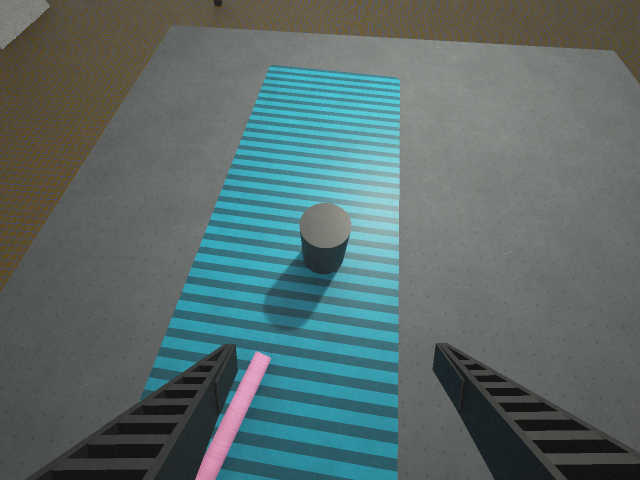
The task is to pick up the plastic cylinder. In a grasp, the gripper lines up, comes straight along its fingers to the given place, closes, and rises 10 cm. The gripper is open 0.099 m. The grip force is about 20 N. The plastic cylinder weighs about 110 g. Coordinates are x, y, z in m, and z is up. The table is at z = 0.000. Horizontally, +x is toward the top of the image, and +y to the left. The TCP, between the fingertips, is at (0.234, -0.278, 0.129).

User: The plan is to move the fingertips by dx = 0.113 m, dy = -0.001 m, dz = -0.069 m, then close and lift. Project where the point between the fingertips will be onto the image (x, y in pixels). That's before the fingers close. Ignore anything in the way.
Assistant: (328, 227)

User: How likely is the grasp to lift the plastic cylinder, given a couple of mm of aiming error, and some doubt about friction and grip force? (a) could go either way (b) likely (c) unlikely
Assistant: b
